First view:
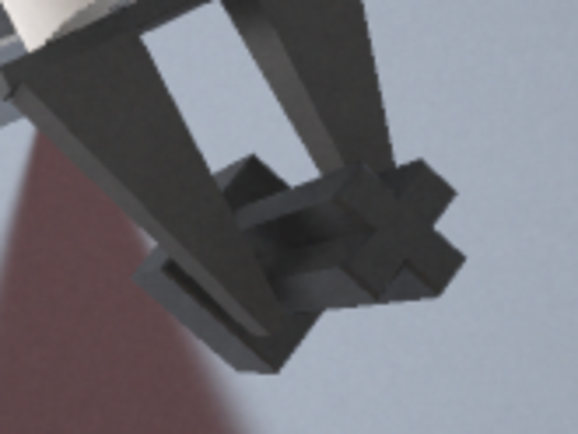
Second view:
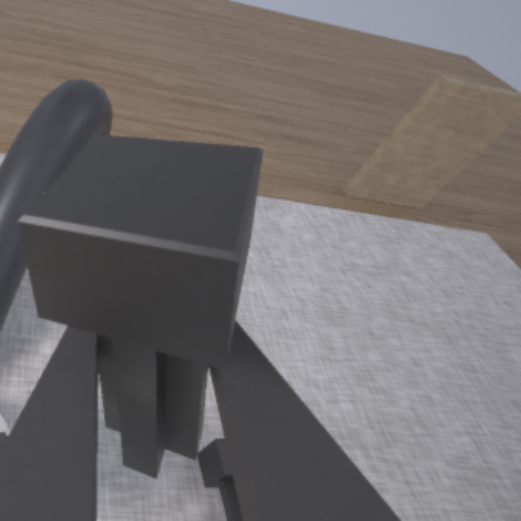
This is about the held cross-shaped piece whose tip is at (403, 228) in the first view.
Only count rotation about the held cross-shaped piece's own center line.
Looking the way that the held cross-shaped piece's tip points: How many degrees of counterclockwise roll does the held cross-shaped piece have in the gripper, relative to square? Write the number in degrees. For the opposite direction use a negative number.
-21

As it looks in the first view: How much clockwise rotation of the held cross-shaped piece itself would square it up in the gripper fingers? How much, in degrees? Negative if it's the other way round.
21

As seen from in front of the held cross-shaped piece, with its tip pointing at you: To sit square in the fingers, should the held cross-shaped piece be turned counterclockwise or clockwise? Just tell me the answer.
clockwise
